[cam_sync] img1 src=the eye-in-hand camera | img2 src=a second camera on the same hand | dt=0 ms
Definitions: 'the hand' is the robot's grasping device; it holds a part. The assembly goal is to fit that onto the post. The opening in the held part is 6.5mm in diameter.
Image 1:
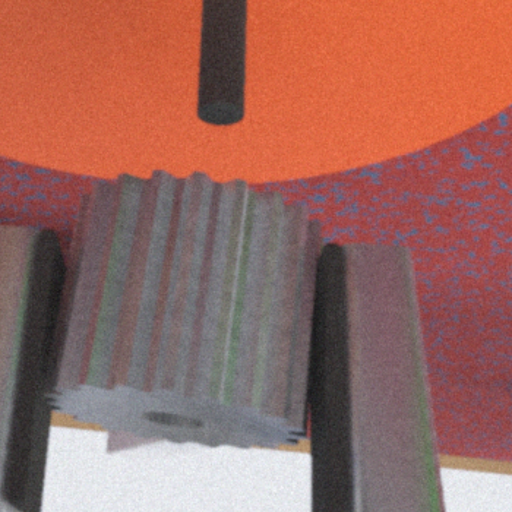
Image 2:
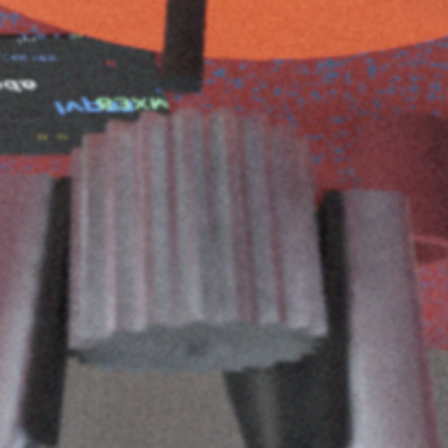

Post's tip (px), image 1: (220, 114)
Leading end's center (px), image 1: (200, 224)
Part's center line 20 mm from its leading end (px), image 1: (173, 408)
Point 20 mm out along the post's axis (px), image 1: (214, 287)
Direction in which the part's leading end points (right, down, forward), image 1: [0.14, -0.89, 0.43]
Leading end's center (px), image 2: (190, 159)
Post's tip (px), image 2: (181, 84)
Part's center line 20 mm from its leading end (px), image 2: (198, 339)
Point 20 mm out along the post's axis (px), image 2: (171, 242)
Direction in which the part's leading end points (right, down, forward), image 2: [-0.05, -0.90, 0.44]
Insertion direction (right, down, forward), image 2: [0.05, -0.90, 0.44]
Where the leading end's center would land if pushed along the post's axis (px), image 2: (195, 69)
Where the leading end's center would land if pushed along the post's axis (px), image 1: (204, 130)

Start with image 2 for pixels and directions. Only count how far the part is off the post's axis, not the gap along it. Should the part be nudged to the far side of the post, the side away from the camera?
Yes

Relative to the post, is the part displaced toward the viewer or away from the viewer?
Toward the viewer

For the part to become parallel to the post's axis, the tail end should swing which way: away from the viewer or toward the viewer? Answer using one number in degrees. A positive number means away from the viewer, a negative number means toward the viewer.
0.3

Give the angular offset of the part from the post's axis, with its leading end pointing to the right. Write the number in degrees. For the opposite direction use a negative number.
-5.3

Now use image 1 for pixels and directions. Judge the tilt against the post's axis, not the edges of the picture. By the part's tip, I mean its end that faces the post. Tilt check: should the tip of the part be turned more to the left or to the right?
left

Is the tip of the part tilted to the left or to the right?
The tip is tilted to the right.

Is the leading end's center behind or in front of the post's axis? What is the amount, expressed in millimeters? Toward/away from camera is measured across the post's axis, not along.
Behind, 4.0 mm

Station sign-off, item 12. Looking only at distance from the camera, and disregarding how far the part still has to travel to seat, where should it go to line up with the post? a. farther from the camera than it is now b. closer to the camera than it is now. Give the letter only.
b
